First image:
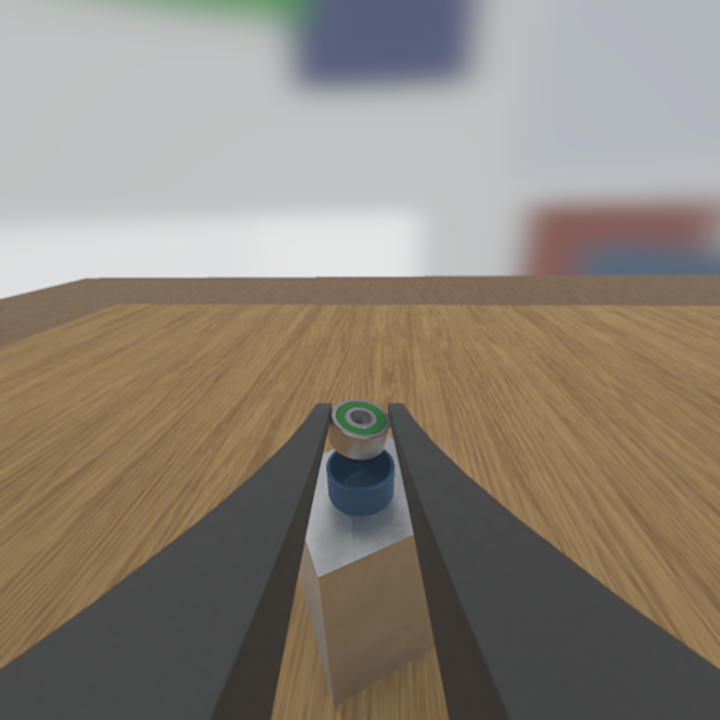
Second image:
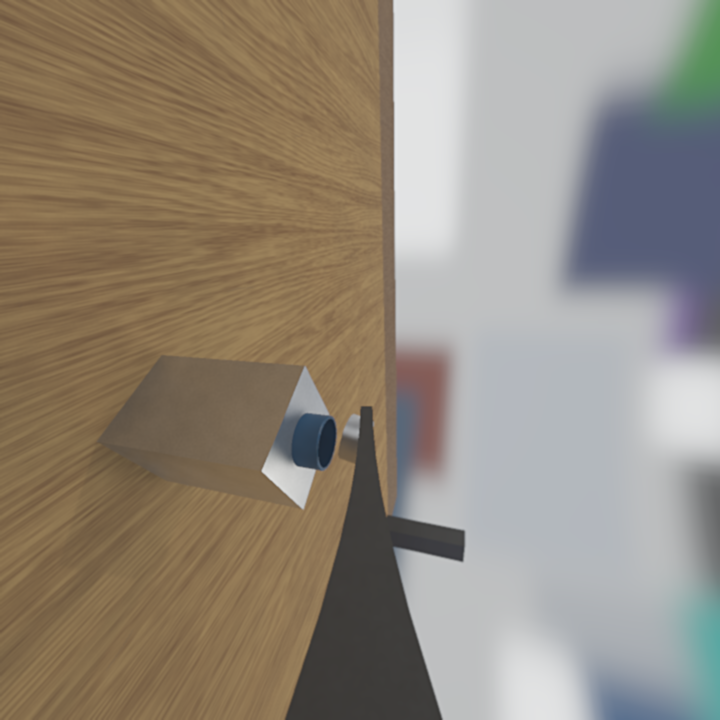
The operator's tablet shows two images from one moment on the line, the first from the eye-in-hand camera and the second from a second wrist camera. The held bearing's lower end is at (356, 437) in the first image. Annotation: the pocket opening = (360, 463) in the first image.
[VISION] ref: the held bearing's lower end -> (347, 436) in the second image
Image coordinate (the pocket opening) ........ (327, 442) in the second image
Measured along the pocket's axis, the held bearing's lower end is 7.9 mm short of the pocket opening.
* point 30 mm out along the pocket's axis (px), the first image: (358, 391)
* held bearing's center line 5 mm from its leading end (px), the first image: (359, 426)
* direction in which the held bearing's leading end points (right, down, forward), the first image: [-0.16, 0.86, 0.48]
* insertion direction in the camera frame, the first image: [0.02, 0.90, 0.43]
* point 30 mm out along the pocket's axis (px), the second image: (392, 452)
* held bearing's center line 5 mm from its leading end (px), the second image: (357, 439)
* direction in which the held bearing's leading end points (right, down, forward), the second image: [-0.94, -0.25, 0.24]
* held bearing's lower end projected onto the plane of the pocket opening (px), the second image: (331, 434)
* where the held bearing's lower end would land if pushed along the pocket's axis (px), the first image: (357, 454)
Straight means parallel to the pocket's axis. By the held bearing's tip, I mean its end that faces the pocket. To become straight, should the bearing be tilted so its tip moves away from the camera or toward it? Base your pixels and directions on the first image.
It should be tilted so its tip moves toward the camera.
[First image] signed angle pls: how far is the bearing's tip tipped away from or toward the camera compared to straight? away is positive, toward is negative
+4°
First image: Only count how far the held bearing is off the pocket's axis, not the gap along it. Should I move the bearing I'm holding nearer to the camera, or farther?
I should move it nearer.
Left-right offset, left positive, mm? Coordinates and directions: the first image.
0.9 mm
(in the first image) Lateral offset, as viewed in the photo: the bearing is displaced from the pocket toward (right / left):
Left
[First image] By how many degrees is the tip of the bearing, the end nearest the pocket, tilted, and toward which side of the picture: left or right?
10° to the left
